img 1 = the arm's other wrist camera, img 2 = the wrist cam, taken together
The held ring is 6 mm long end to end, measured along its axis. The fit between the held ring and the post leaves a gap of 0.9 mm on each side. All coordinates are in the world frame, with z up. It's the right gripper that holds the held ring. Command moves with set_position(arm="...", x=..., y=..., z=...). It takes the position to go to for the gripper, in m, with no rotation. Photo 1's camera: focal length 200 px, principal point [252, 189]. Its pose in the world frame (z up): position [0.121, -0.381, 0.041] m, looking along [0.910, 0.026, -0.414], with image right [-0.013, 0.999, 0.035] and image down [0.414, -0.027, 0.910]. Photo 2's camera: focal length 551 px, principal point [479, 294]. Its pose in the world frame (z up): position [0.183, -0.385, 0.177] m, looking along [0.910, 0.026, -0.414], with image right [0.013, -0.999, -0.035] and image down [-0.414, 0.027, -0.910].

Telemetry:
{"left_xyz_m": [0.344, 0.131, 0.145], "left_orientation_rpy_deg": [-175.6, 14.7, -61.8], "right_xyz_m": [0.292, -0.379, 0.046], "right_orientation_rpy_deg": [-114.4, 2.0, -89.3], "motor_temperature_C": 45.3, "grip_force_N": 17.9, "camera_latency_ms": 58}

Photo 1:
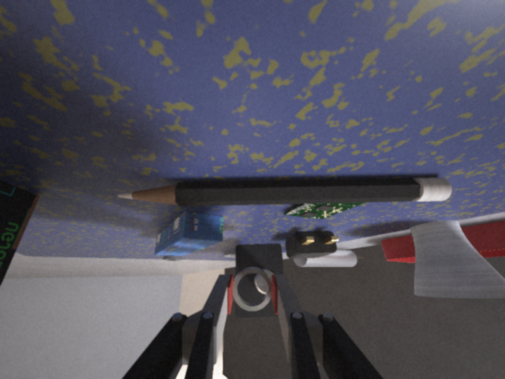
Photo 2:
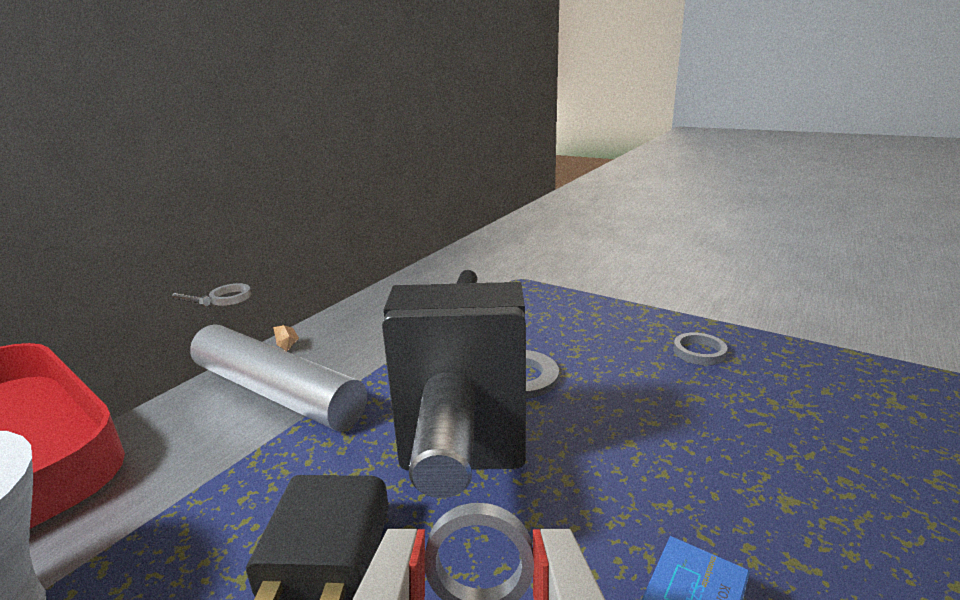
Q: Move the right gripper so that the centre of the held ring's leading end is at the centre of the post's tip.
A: set_position(arm="right", x=0.326, y=-0.365, z=0.042)
